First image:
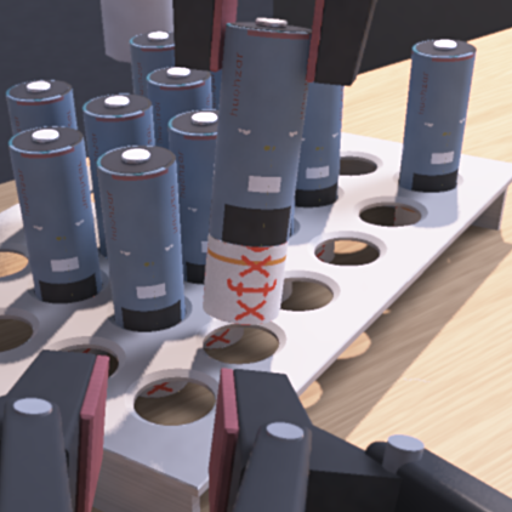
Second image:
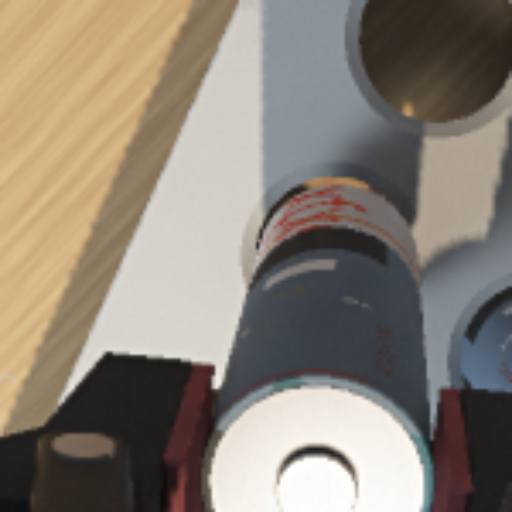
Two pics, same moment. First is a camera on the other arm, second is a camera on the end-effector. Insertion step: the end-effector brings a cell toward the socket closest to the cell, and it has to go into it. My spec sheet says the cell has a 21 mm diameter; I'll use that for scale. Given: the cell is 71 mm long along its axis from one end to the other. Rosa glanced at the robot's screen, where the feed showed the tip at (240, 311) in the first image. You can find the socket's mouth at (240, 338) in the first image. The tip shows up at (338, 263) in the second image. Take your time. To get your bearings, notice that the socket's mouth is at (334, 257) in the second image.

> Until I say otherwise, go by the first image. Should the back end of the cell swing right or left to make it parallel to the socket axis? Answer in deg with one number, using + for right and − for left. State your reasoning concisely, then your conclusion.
Tip at (240, 311)
50 mm back along its center line: (261, 117)
If it were straight, that would be at (238, 126)
The difference has a component of 23.7 px right
At about 4.16 px/mm, that's 23.7 / 4.16 = 5.7 mm
Its back end leans asin(5.7 / 50) = 7° that way, so its tip points left
=> -7
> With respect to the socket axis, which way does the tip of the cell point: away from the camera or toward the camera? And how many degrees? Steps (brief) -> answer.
If it were straight, the cell would be seen about 60° from end-on
It's seen about 70° from end-on
Its back end leans 70 - 60 = 10° away from the camera, so its tip points toward the camera
=> 10° toward
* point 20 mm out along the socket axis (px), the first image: (239, 274)
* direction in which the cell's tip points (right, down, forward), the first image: [-0.07, 0.86, 0.50]
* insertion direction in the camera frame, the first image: [0.05, 0.77, 0.64]
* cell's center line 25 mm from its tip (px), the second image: (332, 324)
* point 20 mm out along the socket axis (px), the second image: (345, 273)
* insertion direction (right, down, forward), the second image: [-0.09, -0.28, 0.96]
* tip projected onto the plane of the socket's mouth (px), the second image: (334, 257)
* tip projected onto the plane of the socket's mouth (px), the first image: (241, 339)
